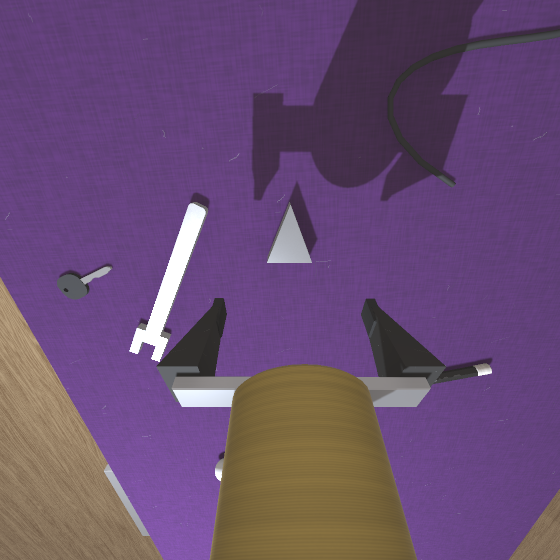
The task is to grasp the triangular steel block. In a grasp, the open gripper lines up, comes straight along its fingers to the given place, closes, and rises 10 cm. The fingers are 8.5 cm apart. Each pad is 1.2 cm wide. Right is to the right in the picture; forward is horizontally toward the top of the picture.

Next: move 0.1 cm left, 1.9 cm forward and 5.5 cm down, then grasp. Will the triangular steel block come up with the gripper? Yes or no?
Yes
